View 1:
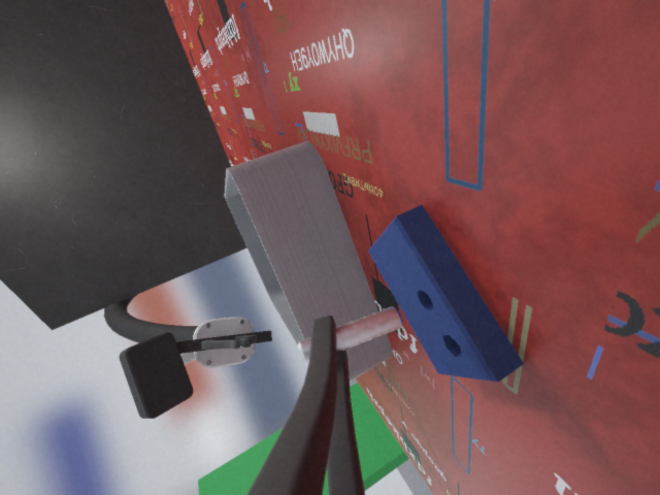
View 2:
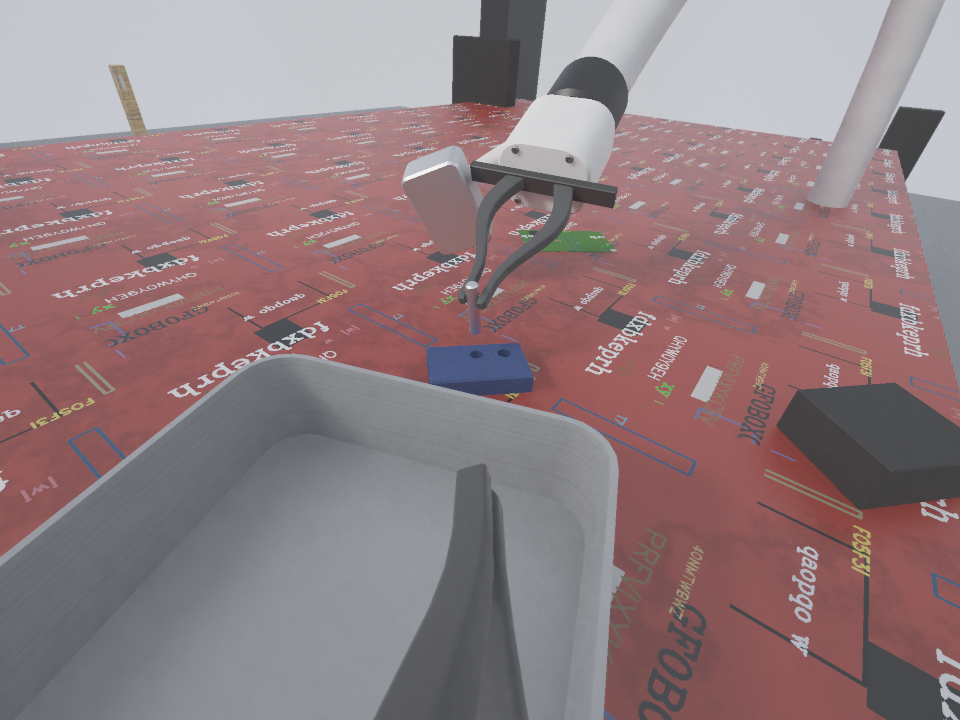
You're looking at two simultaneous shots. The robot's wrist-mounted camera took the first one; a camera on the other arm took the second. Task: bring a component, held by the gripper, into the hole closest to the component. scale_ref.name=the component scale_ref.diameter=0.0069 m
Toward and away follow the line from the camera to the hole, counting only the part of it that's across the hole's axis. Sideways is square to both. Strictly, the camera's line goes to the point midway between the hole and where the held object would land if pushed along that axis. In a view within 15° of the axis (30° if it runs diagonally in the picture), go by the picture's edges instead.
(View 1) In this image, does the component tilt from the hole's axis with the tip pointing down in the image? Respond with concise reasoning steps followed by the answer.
Tip at (398,316)
30 mm back along its center line: (305,351)
If it were straight, that would be at (311,365)
The difference has a component of 15.3 px up in the image
At about 3.63 px/mm, that's 15.3 / 3.63 = 4.2 mm
Its rear end leans asin(4.2 / 30) = 8° that way, so its tip points down in the image
Final answer: yes
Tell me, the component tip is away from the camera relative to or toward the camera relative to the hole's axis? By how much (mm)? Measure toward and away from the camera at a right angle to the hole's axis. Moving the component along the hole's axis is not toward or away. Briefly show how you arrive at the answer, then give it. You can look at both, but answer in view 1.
View 1: tip at (398,316), hole at (425,300)
View 2: tip at (476,332), hole at (476,354)
Let g be the gap along the axis, d the offset away from view 1's camera, and s the offset downward in view 1
s ≈ 0.3 mm
In view 1 it looks 9.3 mm out along the axis: 0.89 g + 0.45 d = 9.3
In view 2 it looks 12.5 mm out along the axis: 0.82 g - 0.55 d + 0.15 s = 12.5
Solving: g = 12.5 mm, d = -4.0 mm
Final answer: 4.0 mm toward
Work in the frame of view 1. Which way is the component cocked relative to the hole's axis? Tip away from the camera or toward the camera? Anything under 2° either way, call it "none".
toward
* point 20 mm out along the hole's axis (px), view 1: (374,328)
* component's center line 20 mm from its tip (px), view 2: (473,302)
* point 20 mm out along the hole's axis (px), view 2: (478,324)
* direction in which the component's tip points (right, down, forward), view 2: [0.07, 0.74, 0.67]
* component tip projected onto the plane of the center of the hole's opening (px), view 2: (475,350)
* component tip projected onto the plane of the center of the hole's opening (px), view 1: (430,298)
